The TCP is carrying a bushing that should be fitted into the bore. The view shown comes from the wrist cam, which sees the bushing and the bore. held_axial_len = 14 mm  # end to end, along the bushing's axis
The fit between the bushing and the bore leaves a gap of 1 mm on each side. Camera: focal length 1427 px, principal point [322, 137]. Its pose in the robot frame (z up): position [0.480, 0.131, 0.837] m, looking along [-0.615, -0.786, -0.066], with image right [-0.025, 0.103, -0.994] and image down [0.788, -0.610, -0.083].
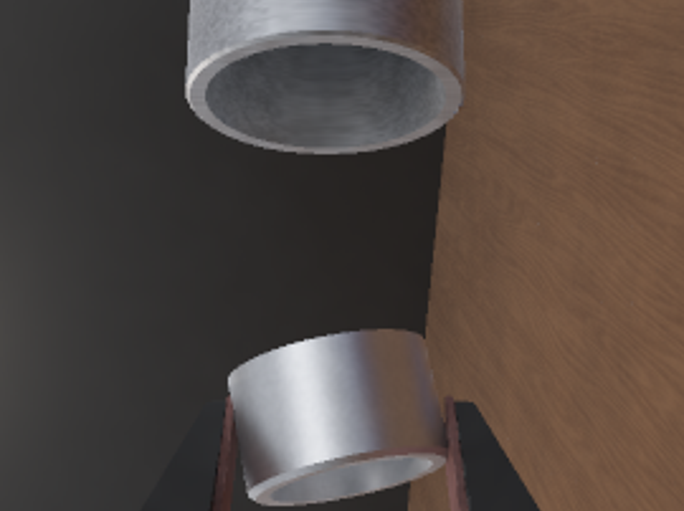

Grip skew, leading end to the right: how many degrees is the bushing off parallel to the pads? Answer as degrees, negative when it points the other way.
-11

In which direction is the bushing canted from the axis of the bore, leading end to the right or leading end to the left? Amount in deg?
12° left

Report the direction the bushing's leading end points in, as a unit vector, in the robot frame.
[-0.94, 0.22, 0.24]

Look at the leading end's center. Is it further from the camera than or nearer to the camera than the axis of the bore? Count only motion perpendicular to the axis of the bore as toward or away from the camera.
Further

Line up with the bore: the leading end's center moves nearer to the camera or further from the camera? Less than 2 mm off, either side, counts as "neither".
Nearer

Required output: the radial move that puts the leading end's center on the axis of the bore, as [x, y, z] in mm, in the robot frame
[6.4, 26.1, 2.8]

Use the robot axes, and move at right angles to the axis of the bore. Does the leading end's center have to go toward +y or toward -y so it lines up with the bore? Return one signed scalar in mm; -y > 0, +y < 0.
-26.1

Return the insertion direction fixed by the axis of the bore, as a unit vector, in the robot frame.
[-0.97, 0.23, 0.04]

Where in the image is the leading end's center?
[326, 362]

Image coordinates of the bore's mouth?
[325, 99]

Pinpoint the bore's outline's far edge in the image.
[325, 148]

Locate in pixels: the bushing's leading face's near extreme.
[327, 335]

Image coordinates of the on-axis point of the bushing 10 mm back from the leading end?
[344, 446]

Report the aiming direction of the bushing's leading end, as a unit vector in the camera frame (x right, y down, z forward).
[-0.20, -0.90, 0.39]

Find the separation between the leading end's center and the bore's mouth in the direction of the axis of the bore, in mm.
21.4

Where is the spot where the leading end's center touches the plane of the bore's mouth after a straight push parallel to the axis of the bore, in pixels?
[327, 194]

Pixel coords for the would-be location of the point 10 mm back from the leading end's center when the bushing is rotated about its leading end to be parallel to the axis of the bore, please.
[326, 447]
